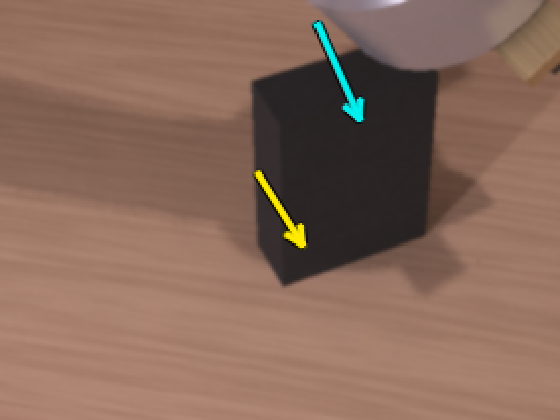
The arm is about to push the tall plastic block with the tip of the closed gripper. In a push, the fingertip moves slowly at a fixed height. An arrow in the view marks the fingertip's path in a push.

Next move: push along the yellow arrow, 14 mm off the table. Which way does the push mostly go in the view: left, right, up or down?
down

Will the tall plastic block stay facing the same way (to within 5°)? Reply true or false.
false
